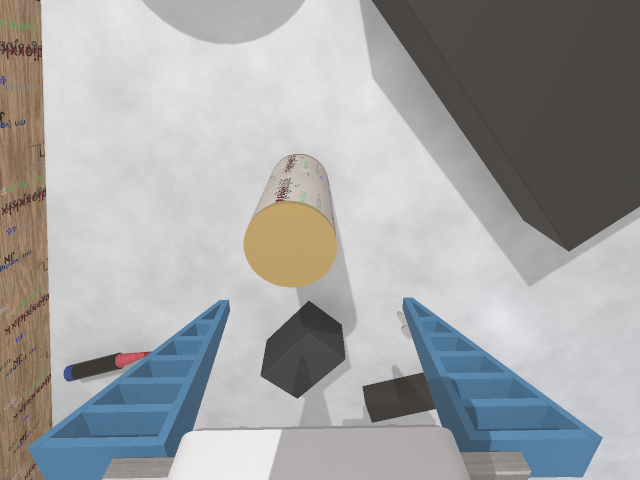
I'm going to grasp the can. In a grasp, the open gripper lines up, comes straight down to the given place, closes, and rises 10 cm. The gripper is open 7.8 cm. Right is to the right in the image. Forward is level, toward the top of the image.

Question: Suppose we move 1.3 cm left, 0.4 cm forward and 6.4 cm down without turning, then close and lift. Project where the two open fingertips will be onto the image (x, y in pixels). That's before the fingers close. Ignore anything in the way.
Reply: (229, 237) and (357, 236)

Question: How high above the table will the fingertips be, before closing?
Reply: 11.8 cm

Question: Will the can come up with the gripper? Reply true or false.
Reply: true

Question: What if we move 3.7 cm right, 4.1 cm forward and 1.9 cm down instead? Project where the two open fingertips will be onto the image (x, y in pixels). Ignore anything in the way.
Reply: (312, 204) and (484, 203)

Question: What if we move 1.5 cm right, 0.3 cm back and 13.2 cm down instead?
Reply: (285, 209) and (383, 208)

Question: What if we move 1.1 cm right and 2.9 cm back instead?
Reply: (259, 354) and (420, 352)

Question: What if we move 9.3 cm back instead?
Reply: (247, 441) and (386, 439)

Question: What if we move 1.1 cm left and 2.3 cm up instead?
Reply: (188, 340) and (388, 337)

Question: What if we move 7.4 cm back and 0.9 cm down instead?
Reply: (247, 404) and (385, 402)

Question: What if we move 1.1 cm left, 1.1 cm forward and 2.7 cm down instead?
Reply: (216, 255) and (371, 254)

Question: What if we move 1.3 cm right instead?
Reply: (258, 304) and (431, 302)
